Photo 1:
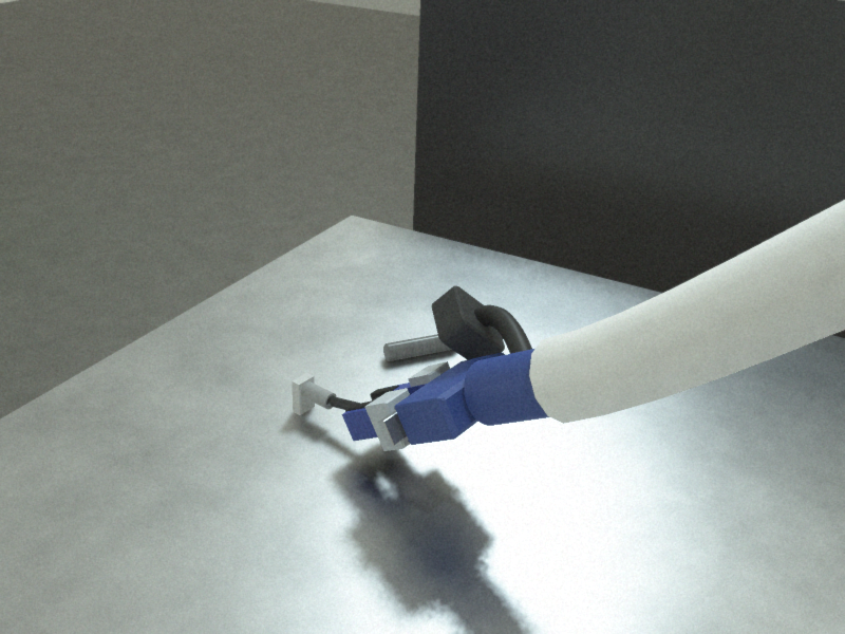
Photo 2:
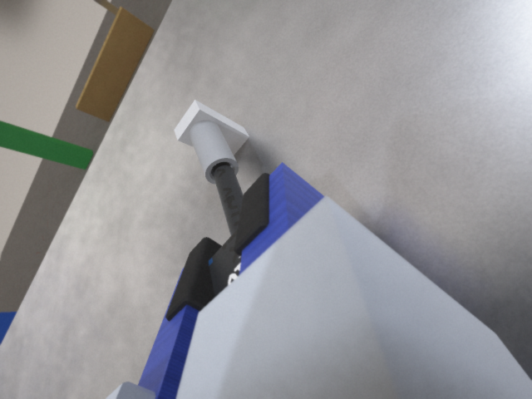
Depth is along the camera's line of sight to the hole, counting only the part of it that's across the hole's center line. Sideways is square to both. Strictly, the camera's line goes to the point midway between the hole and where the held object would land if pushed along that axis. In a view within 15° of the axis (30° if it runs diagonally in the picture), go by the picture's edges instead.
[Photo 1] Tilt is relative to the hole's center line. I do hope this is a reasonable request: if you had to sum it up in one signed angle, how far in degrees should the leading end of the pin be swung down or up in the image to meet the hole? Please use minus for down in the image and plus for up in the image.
+10°
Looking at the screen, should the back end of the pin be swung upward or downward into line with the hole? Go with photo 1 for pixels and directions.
downward
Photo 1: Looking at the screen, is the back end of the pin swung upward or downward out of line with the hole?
upward
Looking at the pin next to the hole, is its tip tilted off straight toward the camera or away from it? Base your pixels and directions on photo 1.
Its tip is tilted off away from the camera.
